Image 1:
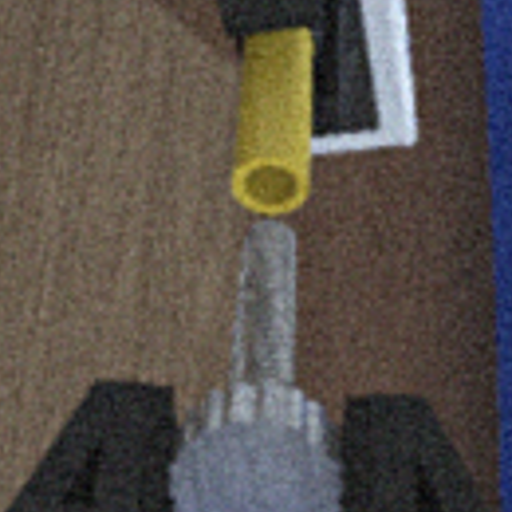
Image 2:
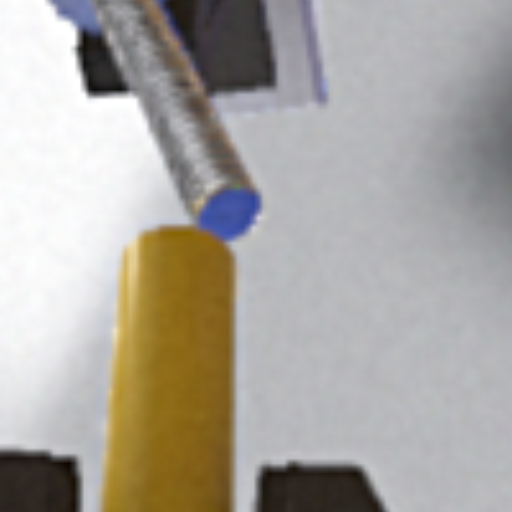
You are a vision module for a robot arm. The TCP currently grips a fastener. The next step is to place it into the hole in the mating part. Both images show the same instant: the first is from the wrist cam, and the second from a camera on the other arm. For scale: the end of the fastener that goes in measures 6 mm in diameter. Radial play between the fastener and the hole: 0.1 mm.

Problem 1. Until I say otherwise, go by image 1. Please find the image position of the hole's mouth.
(270, 186)

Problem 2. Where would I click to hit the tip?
(269, 241)

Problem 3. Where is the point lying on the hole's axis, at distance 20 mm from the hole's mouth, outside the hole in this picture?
(263, 319)

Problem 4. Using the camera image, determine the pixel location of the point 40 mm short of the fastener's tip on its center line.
(257, 464)

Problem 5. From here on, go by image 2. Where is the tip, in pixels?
(228, 216)

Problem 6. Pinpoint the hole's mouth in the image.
(178, 266)

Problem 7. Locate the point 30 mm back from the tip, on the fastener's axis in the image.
(132, 16)

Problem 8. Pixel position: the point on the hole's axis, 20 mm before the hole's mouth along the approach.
(186, 100)

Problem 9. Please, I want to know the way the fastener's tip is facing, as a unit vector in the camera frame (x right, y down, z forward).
[0.30, 0.63, -0.71]

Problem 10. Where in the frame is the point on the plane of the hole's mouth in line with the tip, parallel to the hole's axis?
(228, 263)

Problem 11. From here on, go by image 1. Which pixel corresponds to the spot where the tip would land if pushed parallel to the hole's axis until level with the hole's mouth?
(271, 210)

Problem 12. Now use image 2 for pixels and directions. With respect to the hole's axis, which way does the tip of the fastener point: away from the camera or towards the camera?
Towards

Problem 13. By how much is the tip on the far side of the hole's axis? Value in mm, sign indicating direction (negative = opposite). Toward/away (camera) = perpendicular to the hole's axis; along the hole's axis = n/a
-1

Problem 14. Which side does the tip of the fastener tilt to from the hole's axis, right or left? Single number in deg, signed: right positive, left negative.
18

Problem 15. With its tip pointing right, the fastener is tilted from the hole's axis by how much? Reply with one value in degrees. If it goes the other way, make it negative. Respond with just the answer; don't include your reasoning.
18
